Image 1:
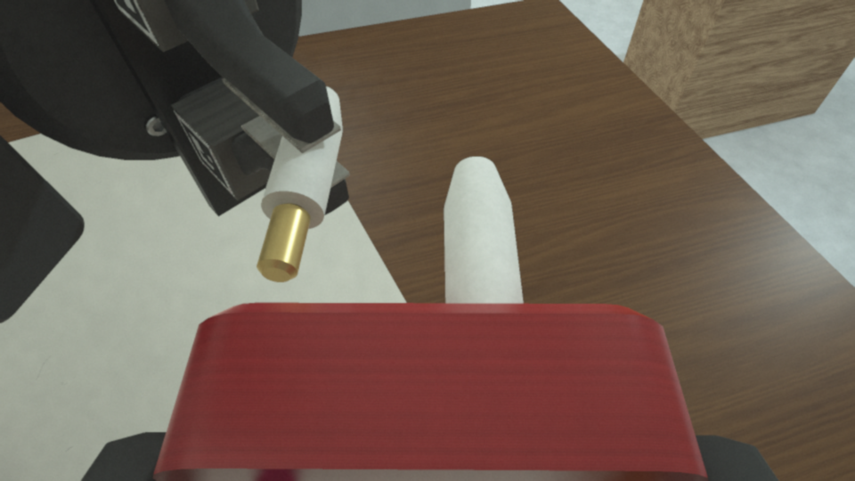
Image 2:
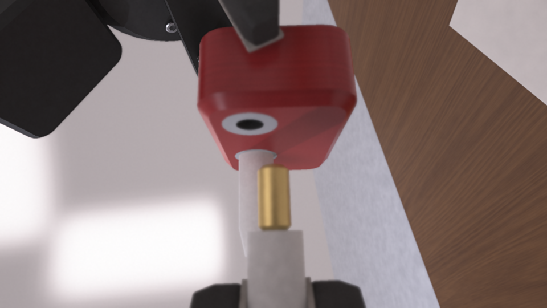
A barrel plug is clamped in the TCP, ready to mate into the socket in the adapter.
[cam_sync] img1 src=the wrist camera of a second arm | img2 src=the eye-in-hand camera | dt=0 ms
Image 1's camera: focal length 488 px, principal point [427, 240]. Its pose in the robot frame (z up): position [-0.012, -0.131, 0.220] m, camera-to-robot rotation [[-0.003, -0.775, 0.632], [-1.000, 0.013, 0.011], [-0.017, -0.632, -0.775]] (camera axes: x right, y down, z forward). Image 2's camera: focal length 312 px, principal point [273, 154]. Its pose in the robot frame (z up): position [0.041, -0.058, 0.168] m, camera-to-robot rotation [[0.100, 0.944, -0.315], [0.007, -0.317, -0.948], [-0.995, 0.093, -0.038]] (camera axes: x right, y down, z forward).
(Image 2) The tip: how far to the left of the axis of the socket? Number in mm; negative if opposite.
-4

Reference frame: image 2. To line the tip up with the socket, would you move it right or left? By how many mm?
left, 4 mm

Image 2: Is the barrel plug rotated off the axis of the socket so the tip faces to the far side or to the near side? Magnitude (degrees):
near side, 2 degrees

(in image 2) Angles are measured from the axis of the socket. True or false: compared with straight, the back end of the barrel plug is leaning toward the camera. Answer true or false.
false

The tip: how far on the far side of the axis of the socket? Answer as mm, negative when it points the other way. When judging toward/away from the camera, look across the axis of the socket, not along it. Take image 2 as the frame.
-6

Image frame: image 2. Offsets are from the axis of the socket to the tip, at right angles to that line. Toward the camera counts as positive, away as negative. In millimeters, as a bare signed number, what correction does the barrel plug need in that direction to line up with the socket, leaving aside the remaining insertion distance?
-6
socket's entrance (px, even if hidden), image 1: [301, 334]
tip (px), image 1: [275, 275]
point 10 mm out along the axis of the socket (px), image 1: [313, 261]
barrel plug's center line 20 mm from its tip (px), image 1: [304, 166]
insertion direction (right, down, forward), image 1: [-0.01, 0.82, -0.58]
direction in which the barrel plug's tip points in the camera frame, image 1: [-0.05, 0.82, -0.57]
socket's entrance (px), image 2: [249, 124]
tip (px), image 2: [273, 166]
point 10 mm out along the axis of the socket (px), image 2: [250, 172]
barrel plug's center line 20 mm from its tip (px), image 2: [276, 290]
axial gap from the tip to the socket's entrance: 11 mm
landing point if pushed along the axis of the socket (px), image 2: [271, 111]
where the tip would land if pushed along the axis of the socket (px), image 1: [260, 349]

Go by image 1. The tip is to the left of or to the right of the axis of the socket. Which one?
left

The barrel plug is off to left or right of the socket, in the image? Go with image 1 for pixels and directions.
Left
